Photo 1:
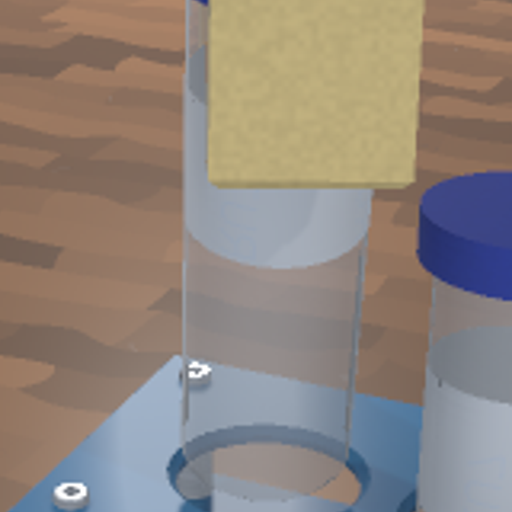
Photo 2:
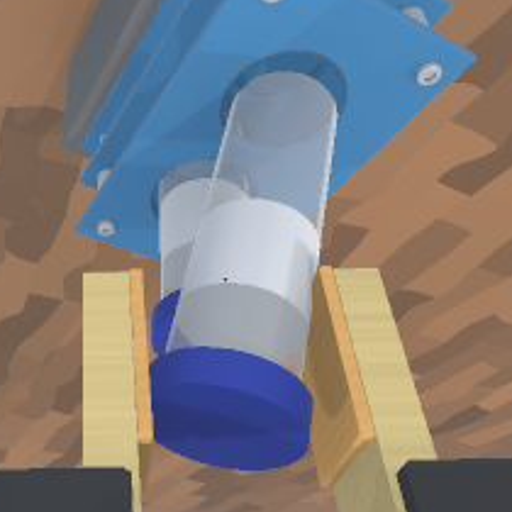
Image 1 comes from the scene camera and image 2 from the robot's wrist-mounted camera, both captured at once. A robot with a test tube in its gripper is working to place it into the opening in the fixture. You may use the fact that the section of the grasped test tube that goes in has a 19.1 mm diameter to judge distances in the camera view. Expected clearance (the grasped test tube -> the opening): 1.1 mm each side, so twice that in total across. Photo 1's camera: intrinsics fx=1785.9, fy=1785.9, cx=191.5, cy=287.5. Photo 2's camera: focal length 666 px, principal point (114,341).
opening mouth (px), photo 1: (268,472)
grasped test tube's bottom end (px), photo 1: (264,448)
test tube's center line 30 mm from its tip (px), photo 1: (275,232)
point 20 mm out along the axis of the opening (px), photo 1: (274,312)
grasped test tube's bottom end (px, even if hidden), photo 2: (283,114)
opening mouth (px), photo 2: (282,106)
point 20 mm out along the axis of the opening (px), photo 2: (295,182)
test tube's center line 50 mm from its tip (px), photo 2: (238,332)
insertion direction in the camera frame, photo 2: [0.03, -0.84, 0.54]
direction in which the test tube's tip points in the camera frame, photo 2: [0.26, -0.81, 0.53]
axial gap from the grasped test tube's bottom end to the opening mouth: 3.2 mm
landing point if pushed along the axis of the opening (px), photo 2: (281,103)
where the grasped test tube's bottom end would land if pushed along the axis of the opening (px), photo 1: (263,473)
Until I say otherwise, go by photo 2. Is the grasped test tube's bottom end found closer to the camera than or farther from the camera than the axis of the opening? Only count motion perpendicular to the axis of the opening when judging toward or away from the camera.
closer
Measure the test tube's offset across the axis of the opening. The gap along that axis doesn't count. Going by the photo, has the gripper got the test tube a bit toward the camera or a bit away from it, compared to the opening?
A bit toward the camera, 0.6 mm.
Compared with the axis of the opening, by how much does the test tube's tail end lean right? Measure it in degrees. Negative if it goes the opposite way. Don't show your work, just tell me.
-12.6
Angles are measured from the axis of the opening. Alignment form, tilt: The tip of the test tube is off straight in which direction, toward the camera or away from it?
The tip is off straight by 5.1° away from the camera.
